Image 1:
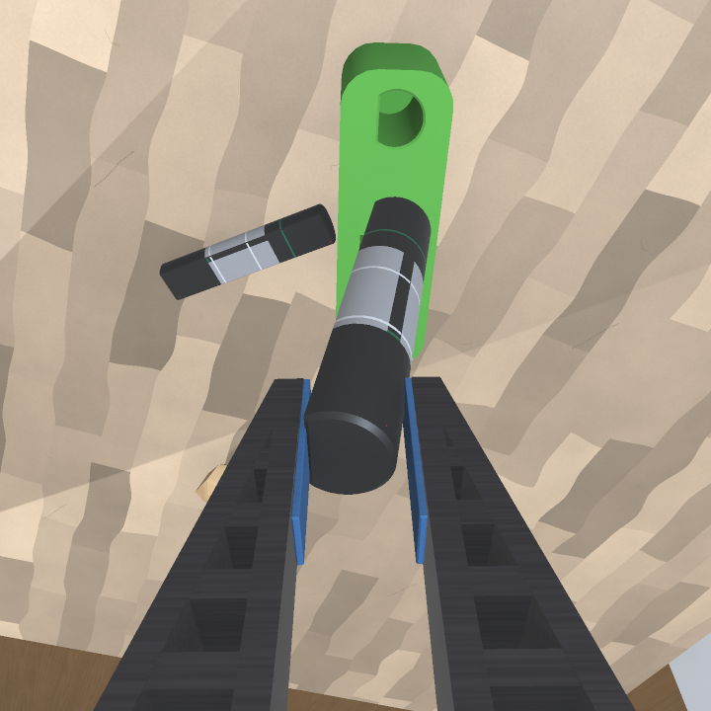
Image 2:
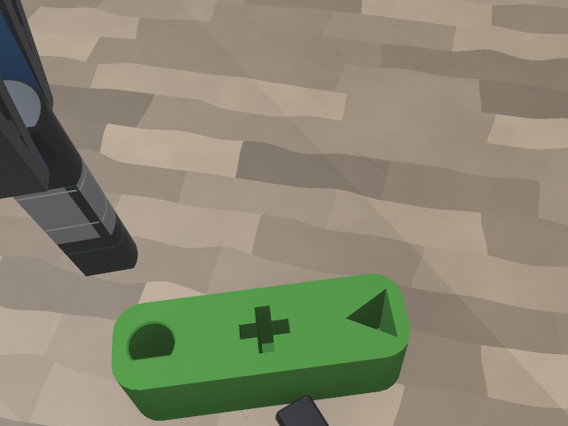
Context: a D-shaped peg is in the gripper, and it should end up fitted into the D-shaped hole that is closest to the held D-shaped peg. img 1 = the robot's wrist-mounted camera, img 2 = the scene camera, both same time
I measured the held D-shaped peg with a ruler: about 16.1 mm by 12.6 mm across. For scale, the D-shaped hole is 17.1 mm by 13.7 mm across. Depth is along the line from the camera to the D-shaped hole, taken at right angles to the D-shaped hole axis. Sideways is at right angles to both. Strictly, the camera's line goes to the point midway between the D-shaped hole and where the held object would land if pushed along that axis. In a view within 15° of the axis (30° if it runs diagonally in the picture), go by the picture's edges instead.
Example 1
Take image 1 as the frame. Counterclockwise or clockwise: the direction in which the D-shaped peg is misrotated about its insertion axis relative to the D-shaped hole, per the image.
counterclockwise
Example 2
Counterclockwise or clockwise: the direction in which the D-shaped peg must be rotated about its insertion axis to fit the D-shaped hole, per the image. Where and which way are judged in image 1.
clockwise
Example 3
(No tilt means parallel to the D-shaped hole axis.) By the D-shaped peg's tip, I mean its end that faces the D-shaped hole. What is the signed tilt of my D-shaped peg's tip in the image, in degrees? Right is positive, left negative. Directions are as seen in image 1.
9°
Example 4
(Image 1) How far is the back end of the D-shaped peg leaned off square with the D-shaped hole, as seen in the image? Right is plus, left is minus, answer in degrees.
-9°
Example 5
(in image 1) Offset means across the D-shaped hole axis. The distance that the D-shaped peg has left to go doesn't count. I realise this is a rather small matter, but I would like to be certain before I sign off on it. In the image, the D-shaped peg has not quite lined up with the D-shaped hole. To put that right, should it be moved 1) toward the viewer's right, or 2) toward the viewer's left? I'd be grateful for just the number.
1
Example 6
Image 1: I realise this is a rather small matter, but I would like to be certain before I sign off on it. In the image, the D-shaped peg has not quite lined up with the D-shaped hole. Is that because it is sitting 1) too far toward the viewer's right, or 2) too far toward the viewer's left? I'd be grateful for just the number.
2
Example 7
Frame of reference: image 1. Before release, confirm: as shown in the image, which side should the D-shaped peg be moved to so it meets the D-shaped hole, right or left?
Right
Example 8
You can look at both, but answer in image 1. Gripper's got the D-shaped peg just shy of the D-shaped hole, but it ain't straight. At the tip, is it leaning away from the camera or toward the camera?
Away
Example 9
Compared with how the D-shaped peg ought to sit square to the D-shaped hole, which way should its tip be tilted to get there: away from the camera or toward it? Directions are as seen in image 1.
Toward it
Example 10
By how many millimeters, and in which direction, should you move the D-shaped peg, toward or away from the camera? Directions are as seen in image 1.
2.6 mm toward the camera
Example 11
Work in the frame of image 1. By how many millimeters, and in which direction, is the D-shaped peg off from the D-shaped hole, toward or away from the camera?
2.6 mm away from the camera
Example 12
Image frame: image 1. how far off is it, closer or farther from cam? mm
farther, 2.6 mm
